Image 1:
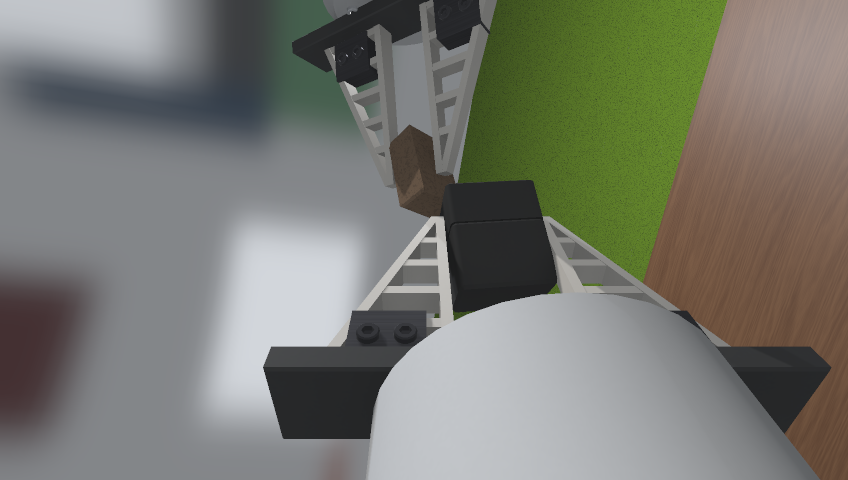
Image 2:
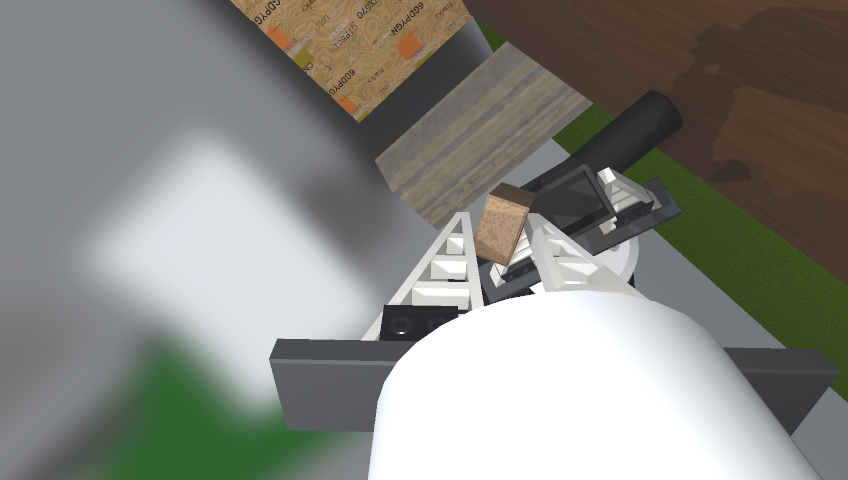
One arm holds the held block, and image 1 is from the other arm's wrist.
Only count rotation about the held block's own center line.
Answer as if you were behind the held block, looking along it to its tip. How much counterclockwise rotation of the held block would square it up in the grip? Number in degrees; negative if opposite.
16
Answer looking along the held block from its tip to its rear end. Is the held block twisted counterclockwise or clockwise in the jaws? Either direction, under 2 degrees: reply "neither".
Counterclockwise
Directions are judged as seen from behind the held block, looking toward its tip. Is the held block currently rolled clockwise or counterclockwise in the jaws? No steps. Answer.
Clockwise
